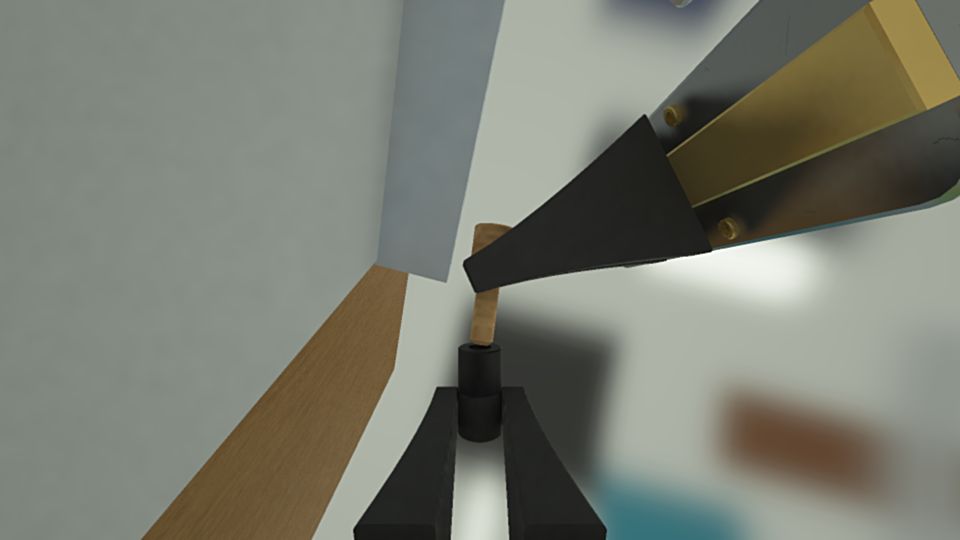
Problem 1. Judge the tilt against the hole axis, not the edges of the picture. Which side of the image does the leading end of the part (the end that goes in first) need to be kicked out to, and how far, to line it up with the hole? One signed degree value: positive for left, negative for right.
-7°
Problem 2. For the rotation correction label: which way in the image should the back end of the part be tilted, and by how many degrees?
Left, 7°
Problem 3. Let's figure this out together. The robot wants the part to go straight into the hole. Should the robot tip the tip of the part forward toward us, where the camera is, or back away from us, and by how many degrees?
Back away from us, 7 degrees.
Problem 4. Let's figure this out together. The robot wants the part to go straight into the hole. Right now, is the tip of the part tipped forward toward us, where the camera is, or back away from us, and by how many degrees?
Forward toward us, 7 degrees.
